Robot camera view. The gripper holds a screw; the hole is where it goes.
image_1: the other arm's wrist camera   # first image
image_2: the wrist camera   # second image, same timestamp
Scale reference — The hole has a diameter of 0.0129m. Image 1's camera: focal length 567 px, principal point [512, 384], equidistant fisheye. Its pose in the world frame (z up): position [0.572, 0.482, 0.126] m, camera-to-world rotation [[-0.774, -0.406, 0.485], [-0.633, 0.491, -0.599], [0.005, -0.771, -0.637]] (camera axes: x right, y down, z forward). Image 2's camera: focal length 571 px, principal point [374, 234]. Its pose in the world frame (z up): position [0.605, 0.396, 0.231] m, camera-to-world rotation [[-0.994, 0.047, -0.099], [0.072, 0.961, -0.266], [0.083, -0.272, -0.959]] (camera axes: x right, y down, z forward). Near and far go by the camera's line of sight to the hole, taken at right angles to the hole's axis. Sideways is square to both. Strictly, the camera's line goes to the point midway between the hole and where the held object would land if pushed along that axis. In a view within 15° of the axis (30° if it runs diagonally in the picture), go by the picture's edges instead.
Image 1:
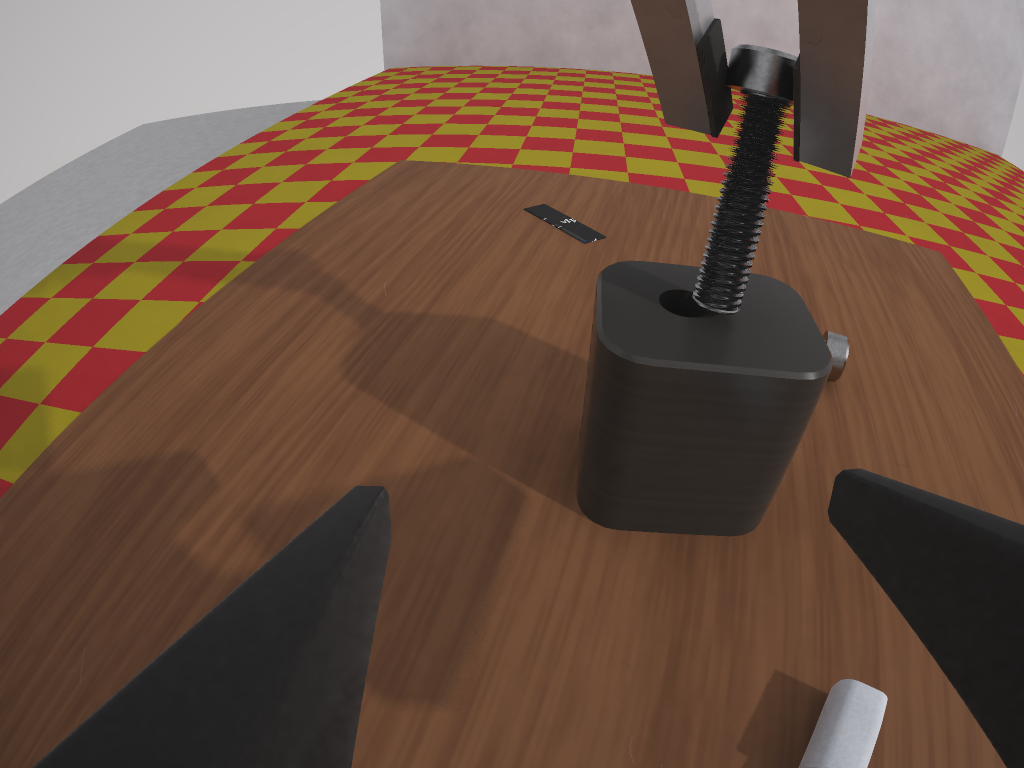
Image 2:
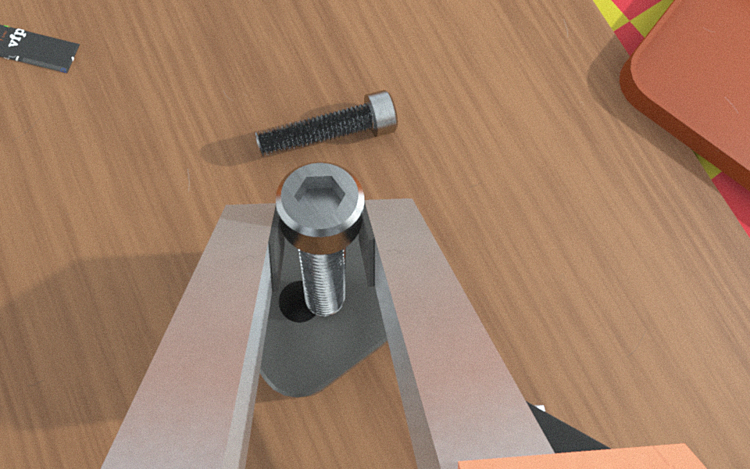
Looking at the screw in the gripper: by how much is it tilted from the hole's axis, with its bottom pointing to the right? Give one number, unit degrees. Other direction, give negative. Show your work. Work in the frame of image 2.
Bottom at [324, 298]
50 mm back along its center line: [321, 216]
If it were straight, that would be at [324, 260]
The difference has a component of 4.9 px to the left
At about 4.57 px/mm, that's 4.9 / 4.57 = 1.1 mm
Its top leans asin(1.1 / 50) = 1° that way, so its bottom points to the right
So: 1
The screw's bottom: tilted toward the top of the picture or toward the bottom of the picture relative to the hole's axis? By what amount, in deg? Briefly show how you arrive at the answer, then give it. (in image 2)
Bottom at [324, 298]
50 mm back along its center line: [321, 216]
If it were straight, that would be at [324, 260]
The difference has a component of 45.4 px toward the top of the picture
At about 4.39 px/mm, that's 45.4 / 4.39 = 10.3 mm
Its top leans asin(10.3 / 50) = 12° that way, so its bottom points toward the bottom of the picture
So: down, 12 degrees
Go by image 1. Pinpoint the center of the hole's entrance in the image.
[684, 303]
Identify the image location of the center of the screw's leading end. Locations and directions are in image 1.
[715, 305]
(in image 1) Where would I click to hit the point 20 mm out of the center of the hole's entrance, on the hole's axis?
[699, 227]
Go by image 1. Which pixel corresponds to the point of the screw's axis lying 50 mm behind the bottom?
[766, 94]
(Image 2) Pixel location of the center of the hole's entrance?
[300, 301]
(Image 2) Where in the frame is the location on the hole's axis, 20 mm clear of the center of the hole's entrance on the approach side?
[296, 289]
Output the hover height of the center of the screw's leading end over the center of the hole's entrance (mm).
2.6 mm
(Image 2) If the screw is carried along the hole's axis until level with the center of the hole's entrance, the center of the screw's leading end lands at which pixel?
[324, 299]
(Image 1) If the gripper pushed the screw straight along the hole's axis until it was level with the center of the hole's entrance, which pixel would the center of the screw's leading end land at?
[712, 314]
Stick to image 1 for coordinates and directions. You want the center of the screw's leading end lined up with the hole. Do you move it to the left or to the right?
left
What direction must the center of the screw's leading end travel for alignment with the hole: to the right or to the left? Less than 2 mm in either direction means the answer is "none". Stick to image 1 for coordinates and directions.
left
